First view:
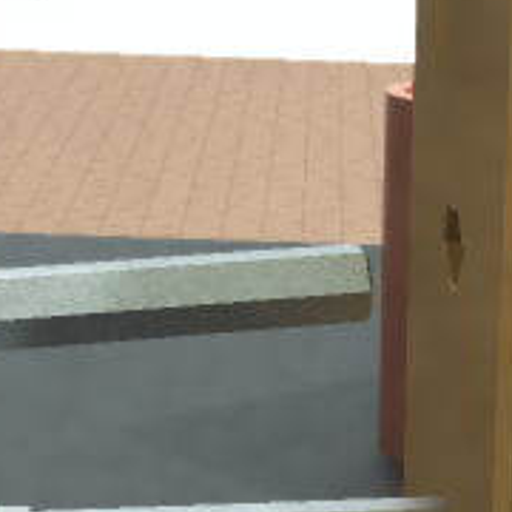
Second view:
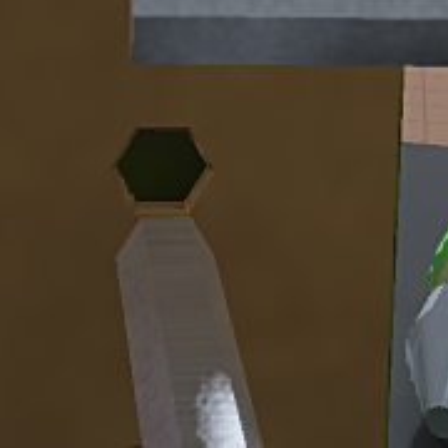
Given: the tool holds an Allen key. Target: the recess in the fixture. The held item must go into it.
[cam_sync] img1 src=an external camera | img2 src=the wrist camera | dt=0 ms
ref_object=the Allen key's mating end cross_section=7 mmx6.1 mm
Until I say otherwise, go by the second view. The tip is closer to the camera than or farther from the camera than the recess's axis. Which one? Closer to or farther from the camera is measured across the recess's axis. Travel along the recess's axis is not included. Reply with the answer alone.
Farther

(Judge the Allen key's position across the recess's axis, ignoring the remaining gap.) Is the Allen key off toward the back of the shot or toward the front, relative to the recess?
Toward the back

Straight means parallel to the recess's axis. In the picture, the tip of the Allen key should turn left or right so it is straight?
right

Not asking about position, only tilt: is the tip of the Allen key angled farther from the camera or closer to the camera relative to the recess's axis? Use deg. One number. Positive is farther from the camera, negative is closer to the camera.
-3
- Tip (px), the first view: (365, 281)
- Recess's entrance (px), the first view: (451, 248)
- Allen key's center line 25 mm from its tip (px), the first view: (76, 304)
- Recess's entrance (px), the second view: (162, 171)
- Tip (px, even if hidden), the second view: (164, 253)
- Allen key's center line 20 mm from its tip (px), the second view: (198, 423)
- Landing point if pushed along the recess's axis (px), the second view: (160, 206)
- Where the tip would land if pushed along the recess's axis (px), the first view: (450, 280)

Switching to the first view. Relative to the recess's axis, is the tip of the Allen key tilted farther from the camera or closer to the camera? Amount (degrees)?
Farther, 3 degrees
